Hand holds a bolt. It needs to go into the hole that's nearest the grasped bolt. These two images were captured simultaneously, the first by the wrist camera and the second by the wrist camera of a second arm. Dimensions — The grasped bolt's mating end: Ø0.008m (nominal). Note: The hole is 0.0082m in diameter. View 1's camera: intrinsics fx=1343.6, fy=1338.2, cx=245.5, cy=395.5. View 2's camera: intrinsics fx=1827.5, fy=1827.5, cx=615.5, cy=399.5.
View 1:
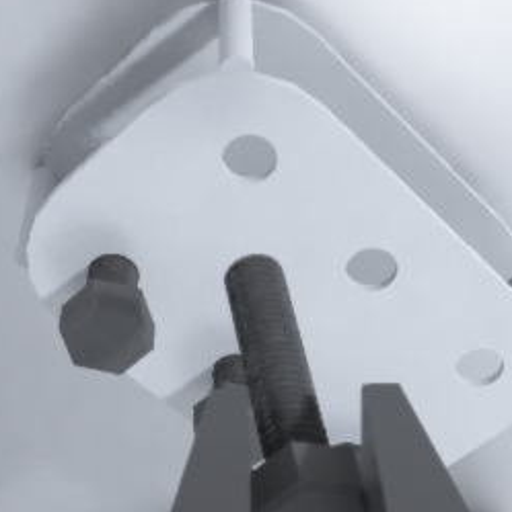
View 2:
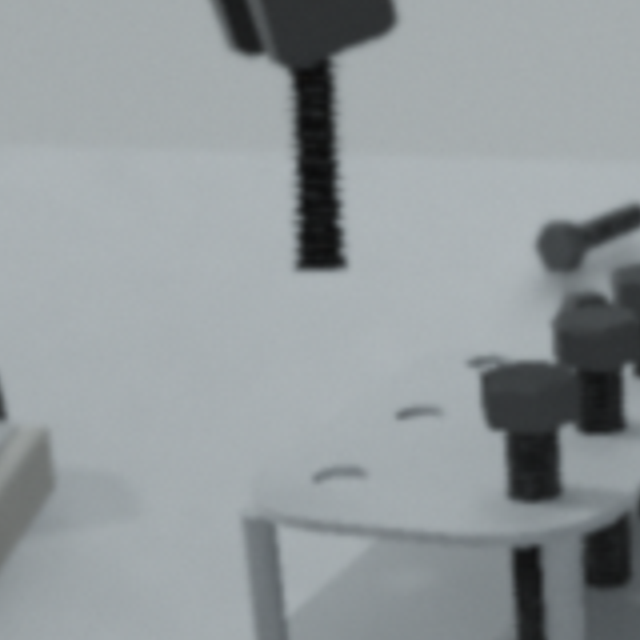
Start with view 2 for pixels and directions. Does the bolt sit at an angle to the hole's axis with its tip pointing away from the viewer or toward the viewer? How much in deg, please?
Toward, 9.2 degrees
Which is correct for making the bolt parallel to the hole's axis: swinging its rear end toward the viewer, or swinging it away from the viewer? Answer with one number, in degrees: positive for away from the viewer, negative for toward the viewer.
-9.2
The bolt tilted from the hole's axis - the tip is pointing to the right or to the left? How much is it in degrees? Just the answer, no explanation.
Left, 2.9 degrees
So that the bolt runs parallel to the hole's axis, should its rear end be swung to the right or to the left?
Left
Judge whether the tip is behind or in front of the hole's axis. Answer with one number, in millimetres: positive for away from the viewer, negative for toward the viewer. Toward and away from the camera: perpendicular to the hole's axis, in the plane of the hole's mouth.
0.0
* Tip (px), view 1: (253, 275)
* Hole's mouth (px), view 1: (249, 159)
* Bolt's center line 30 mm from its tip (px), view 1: (294, 443)
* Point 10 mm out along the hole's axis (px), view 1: (250, 194)
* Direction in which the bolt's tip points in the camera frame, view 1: [-0.15, -0.70, 0.69]
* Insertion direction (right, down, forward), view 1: [-0.01, -0.64, 0.77]
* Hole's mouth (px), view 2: (340, 475)
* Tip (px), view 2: (321, 269)
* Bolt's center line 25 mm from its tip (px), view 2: (313, 84)
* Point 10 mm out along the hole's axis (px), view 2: (334, 409)
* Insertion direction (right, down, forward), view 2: [0.04, 0.95, 0.31]
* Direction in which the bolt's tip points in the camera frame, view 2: [0.02, 0.99, 0.15]
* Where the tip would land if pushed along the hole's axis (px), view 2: (340, 475)
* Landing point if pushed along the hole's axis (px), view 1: (249, 159)
